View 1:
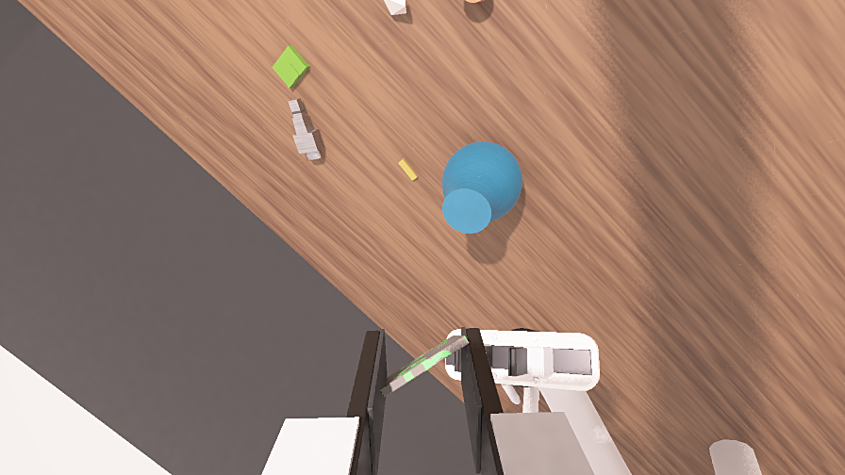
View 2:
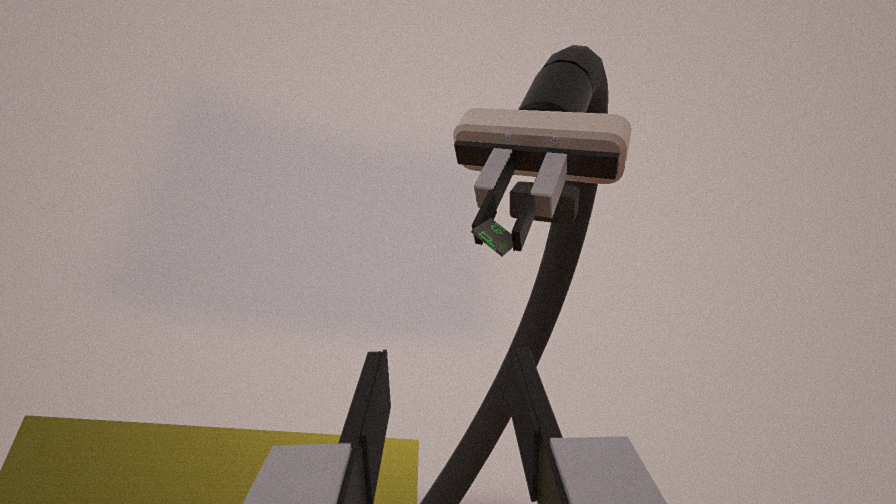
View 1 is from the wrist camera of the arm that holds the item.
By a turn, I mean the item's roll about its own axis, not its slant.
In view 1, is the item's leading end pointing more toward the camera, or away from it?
away
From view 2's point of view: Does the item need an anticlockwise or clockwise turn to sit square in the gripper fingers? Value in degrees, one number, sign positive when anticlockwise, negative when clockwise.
30
